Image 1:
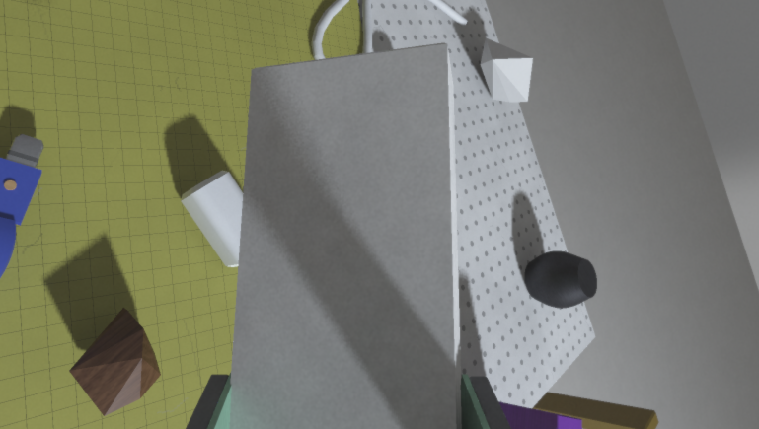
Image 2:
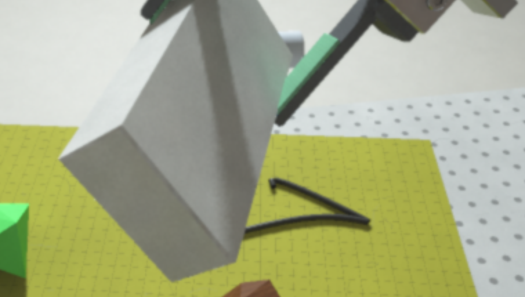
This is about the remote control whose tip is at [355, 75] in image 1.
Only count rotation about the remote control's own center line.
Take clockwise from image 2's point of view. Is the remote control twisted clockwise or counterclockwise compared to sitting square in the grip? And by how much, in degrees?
17° clockwise

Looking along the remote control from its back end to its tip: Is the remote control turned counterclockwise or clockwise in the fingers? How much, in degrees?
17° counterclockwise

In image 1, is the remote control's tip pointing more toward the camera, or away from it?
Away

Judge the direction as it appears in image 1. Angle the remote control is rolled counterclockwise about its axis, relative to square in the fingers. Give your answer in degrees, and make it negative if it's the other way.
17

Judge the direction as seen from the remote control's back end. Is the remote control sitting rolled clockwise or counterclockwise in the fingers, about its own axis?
Counterclockwise
